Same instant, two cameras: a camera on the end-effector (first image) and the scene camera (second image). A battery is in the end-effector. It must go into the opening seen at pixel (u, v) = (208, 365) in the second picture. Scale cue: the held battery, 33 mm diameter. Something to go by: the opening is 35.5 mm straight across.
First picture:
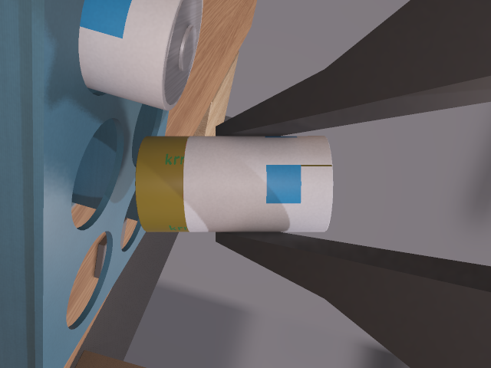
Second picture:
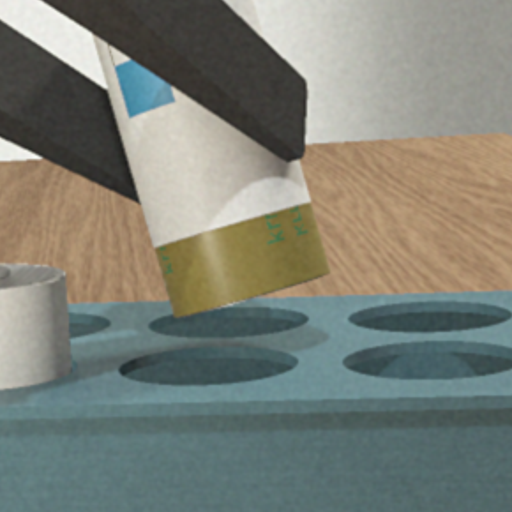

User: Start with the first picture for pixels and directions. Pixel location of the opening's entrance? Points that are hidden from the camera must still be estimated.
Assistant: x=100, y=174

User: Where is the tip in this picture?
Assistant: x=147, y=183

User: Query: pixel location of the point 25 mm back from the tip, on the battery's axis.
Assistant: x=219, y=183

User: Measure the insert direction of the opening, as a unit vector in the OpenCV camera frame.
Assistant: [-0.96, -0.28, 0.00]

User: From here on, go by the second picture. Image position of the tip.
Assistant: x=252, y=296

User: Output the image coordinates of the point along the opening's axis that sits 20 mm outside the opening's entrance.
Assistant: x=203, y=264

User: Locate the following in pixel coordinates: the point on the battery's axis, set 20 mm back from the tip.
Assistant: x=225, y=201

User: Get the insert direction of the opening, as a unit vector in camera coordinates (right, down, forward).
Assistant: [0.05, 0.97, 0.22]

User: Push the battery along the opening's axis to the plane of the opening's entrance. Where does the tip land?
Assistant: x=255, y=348

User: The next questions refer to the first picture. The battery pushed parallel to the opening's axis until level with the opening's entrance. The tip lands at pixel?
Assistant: x=117, y=175

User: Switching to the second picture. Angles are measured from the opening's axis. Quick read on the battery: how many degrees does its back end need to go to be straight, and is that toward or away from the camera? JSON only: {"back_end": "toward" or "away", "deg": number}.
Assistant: {"back_end": "toward", "deg": 9}

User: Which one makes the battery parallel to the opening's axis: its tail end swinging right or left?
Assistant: Right

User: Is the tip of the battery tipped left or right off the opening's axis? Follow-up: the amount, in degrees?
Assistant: 13° right

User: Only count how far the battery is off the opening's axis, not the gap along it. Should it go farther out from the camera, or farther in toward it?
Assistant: Farther in toward the camera, 13.8 mm.

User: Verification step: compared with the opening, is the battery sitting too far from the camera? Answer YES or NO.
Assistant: YES

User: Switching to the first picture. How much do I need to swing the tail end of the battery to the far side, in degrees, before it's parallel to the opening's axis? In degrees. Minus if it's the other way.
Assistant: 2
